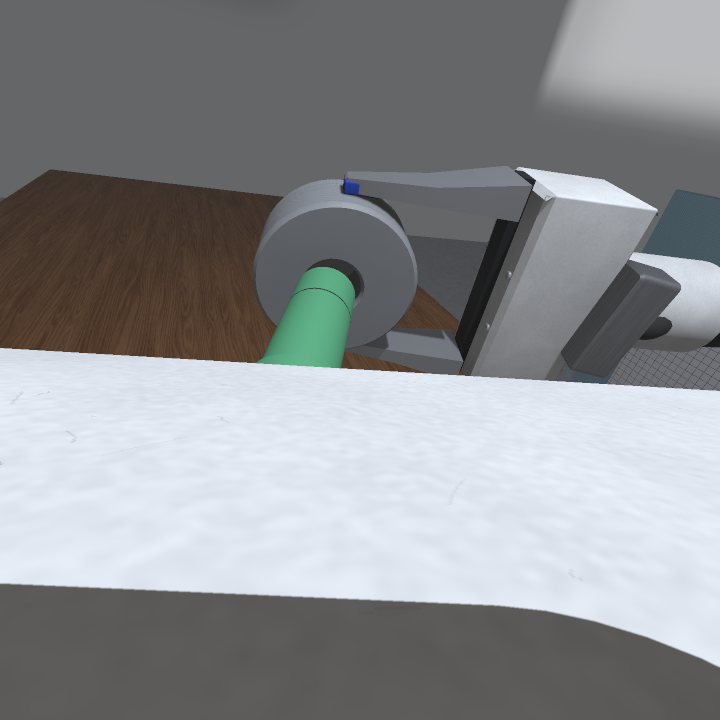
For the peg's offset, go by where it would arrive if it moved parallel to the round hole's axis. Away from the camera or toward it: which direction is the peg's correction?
Away from the camera.

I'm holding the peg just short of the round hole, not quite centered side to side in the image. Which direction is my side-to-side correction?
Rightward.

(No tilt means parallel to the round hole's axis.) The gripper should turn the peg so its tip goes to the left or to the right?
So the tip goes to the left.

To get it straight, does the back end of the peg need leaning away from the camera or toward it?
Away from the camera

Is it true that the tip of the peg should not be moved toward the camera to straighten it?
No

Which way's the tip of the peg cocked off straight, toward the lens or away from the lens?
Away
